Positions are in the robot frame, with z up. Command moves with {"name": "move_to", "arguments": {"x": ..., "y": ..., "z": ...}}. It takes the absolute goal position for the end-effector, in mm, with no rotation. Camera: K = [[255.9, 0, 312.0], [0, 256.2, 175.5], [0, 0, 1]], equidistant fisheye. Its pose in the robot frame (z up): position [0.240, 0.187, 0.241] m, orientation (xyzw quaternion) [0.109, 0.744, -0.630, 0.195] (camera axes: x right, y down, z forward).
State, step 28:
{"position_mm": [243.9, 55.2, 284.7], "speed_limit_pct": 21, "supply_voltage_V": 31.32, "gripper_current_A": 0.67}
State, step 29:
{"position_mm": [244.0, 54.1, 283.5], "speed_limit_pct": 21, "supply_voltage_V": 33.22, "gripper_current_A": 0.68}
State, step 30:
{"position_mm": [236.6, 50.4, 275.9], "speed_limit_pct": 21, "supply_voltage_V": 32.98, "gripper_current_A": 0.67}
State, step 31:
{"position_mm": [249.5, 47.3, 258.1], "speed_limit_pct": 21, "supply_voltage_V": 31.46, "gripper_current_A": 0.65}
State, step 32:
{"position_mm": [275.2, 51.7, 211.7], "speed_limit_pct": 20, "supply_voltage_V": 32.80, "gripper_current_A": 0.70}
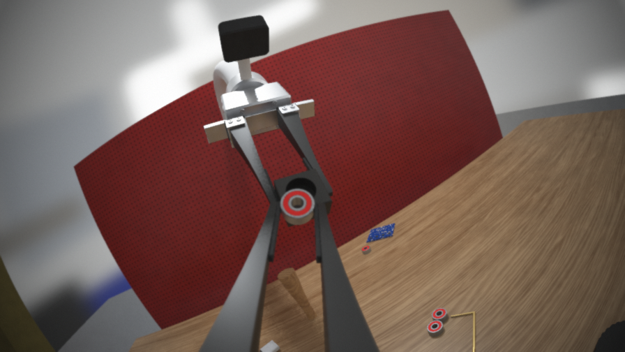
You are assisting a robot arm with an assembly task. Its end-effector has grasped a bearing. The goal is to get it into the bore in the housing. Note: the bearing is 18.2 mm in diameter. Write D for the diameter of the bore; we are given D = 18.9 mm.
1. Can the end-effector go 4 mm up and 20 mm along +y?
{"name": "move_to", "arguments": {"x": 275.2, "y": 71.7, "z": 215.7}}

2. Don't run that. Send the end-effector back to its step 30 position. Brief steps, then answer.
Now at [275.2, 51.7, 211.7]
Move by [-38.6, -1.3, 64.2]
x: 275.2 - 38.6 = 236.6
y: 51.7 - 1.3 = 50.4
z: 211.7 + 64.2 = 275.9
Answer: {"name": "move_to", "arguments": {"x": 236.6, "y": 50.4, "z": 275.9}}

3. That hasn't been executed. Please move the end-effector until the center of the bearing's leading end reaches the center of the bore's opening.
{"name": "move_to", "arguments": {"x": 271.9, "y": 35.5, "z": 218.7}}

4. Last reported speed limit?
20%
